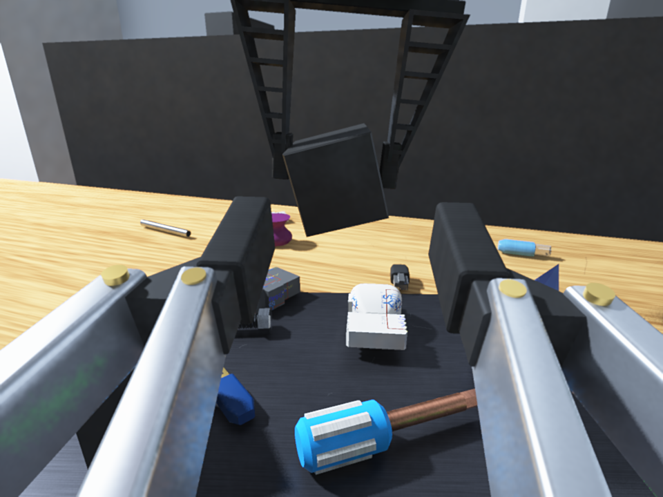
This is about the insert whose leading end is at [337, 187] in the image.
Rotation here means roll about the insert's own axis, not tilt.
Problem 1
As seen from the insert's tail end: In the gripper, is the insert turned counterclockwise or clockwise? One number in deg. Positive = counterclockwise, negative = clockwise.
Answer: -19
